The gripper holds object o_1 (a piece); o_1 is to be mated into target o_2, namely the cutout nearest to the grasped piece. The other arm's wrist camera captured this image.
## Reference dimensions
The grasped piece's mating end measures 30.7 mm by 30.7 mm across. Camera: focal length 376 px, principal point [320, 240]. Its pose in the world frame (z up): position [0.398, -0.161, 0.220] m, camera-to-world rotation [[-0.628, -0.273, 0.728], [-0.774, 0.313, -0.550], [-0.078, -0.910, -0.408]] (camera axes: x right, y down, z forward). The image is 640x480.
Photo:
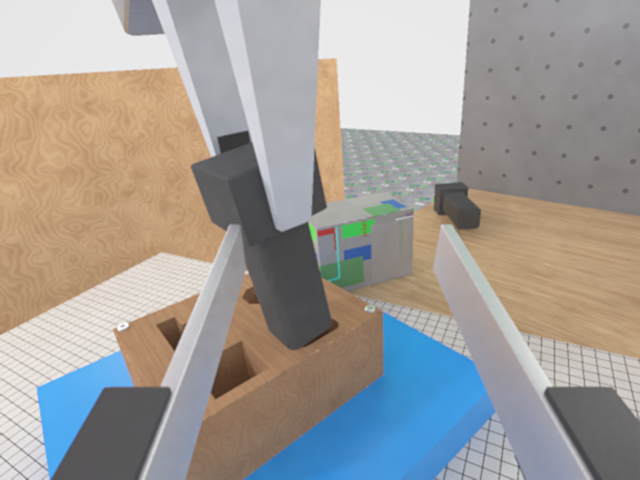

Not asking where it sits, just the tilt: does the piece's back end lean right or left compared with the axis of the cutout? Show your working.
Tip at [299, 325]
50 mm back along its center line: [278, 254]
If it were straight, that would be at [290, 248]
The difference has a component of 12.1 px left
At about 1.9 px/mm, that's 12.1 / 1.9 = 6.4 mm
Its back end leans asin(6.4 / 50) = 7° that way, so its tip points right
=> left
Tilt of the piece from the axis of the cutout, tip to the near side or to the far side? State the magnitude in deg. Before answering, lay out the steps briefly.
Tip at [299, 325]
50 mm back along its center line: [278, 254]
If it were straight, that would be at [290, 248]
The difference has a component of 2.9 px to the near side
At about 0.81 px/mm, that's 2.9 / 0.81 = 3.6 mm
Its back end leans asin(3.6 / 50) = 4° that way, so its tip points to the far side
=> 4° to the far side
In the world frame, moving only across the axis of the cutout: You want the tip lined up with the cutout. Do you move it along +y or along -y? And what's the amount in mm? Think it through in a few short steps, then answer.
Move right ≈ 3.5 mm, along [-0.54, -0.84, 0.00]
Move to the far side ≈ 2.6 mm, along [0.84, -0.54, 0.00]
y: 3.5 × -0.84 + 2.6 × -0.54 = -4.3 mm
=> 4.3 mm -y
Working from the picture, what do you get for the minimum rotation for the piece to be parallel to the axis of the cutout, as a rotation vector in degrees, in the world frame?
[8, 0, 0]
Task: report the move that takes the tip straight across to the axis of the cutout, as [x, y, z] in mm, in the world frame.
[0.3, -4.4, 0.0]
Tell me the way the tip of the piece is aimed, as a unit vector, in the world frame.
[-0.01, -0.15, -0.99]
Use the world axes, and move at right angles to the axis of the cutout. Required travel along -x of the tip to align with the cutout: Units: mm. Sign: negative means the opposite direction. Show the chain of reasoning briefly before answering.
Move right ≈ 3.5 mm, along [-0.54, -0.84, 0.00]
Move to the far side ≈ 2.6 mm, along [0.84, -0.54, 0.00]
x: 3.5 × -0.54 + 2.6 × 0.84 = 0.3 mm
=> -0.3
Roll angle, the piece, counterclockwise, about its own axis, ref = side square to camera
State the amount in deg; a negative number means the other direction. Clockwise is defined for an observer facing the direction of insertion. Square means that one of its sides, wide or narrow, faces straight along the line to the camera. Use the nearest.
24
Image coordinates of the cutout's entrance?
[306, 325]
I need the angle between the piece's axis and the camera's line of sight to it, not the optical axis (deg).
50
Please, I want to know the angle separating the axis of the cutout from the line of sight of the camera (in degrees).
53
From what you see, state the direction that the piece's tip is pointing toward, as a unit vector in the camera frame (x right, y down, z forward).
[0.20, 0.86, 0.48]
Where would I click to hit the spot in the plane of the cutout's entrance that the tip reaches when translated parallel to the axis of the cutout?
[300, 328]
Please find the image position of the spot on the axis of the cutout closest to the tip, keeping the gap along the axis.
[305, 321]
